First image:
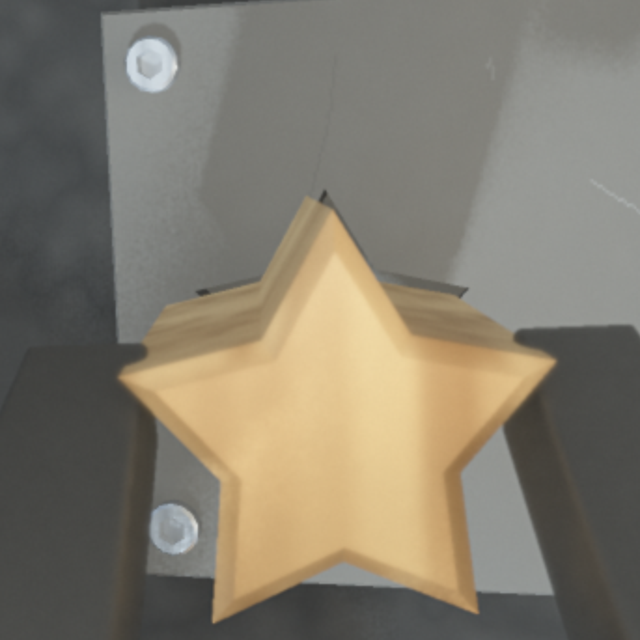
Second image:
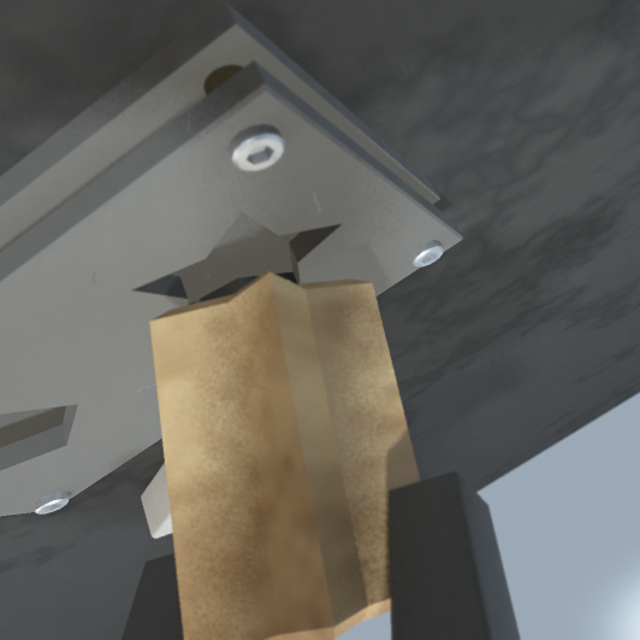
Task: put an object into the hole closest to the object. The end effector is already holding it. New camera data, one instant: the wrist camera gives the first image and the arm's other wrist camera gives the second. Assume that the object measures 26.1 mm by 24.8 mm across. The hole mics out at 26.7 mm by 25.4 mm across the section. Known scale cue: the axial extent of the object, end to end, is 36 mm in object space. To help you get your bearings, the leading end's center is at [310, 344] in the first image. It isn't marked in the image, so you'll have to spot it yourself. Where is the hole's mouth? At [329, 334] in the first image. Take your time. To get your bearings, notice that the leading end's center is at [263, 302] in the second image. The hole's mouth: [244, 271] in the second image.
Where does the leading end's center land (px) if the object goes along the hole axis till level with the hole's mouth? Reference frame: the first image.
[320, 335]
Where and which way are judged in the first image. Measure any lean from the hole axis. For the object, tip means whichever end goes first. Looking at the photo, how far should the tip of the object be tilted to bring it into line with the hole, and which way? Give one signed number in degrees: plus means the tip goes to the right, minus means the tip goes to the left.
12.9°
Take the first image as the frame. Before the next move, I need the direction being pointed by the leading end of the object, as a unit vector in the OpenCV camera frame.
[0.00, -0.08, 1.00]
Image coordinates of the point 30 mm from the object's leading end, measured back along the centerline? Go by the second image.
[309, 564]
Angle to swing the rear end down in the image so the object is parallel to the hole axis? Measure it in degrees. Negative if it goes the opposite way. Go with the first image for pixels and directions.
1.0
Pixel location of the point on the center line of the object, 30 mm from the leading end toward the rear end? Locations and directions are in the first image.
[333, 420]
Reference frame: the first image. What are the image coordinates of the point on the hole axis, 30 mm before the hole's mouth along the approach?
[261, 405]
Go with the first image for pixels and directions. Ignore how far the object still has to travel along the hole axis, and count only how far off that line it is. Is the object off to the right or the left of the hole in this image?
The left
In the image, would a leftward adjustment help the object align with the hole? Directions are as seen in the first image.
No
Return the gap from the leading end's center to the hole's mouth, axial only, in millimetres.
5.3 mm
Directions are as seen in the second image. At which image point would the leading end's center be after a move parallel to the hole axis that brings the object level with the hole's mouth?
[249, 267]
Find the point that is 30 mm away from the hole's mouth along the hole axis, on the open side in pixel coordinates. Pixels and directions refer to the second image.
[335, 498]
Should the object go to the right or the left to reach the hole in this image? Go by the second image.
The left
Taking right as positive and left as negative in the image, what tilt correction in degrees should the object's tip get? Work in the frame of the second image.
-11.3°
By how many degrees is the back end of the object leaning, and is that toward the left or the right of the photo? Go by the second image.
11.3°, toward the left.
